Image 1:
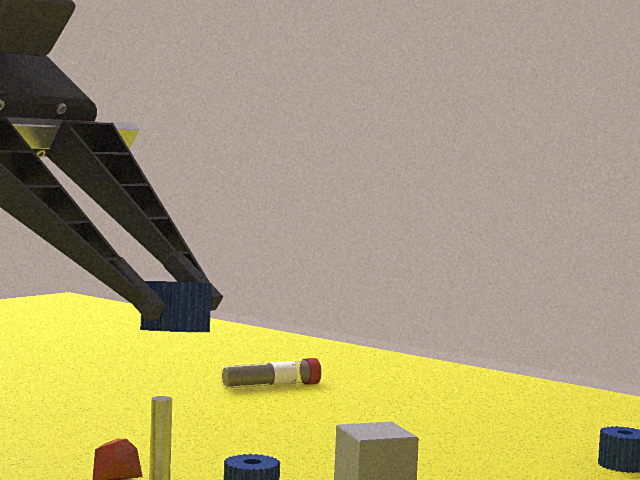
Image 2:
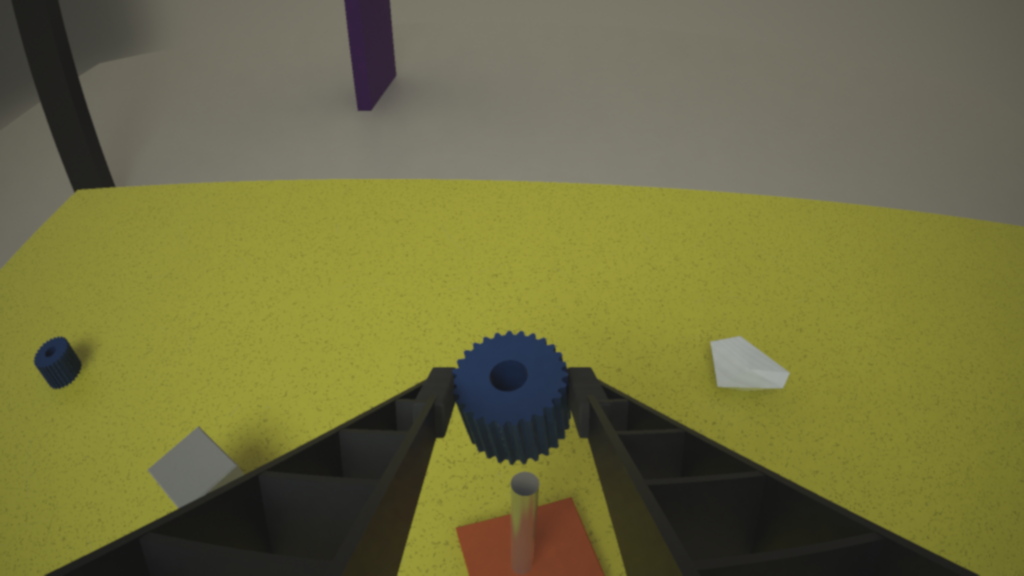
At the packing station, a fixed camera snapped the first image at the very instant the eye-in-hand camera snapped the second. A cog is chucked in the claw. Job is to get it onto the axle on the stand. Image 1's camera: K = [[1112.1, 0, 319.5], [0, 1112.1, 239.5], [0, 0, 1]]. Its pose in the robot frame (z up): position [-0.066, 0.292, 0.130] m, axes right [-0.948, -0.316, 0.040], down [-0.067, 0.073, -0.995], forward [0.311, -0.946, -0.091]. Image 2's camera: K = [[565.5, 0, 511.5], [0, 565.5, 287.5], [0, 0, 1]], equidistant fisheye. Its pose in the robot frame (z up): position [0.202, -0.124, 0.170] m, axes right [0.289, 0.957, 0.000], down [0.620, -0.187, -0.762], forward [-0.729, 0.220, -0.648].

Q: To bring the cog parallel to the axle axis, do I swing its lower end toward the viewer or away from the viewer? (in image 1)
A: Away
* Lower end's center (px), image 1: [175, 331]
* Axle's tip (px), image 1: [161, 398]
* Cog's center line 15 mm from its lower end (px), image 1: [176, 292]
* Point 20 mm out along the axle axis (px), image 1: [163, 348]
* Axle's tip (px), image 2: [525, 483]
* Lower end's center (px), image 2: [518, 418]
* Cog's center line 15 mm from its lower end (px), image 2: [510, 385]
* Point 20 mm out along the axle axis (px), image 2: [526, 445]
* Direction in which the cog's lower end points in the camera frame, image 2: [0.12, 0.69, 0.71]
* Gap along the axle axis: 27.0 mm
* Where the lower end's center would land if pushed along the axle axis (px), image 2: [517, 472]
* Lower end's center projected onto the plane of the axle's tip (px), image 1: [173, 399]
